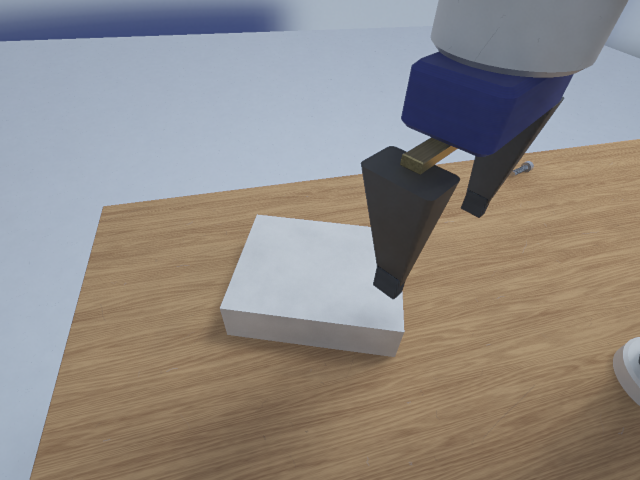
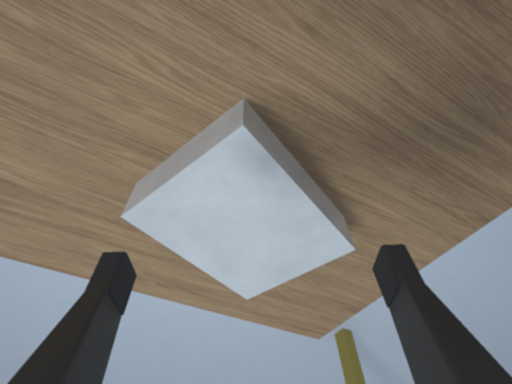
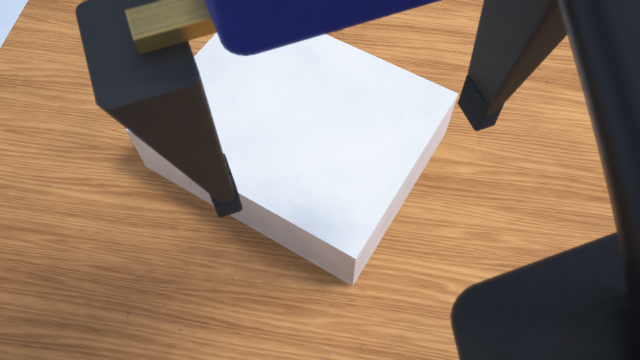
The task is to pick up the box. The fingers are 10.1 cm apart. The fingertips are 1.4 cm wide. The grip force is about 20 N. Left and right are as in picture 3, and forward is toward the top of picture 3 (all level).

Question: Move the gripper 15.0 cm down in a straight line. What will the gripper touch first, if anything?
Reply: Nothing
